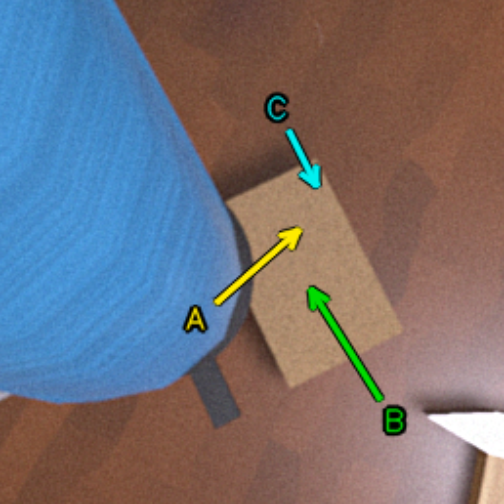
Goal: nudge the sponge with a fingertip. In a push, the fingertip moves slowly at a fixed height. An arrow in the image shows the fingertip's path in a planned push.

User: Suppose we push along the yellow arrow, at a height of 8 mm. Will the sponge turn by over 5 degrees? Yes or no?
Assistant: Yes
